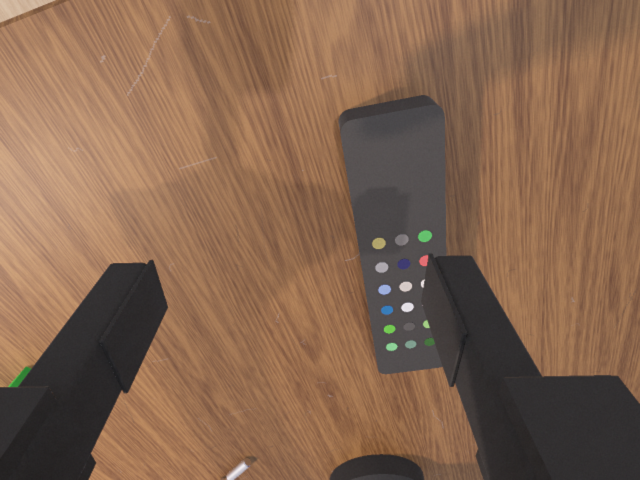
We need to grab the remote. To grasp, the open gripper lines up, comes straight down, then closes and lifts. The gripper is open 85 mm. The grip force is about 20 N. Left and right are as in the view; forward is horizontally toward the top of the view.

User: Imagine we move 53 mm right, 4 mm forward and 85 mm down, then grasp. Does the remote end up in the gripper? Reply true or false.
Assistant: true
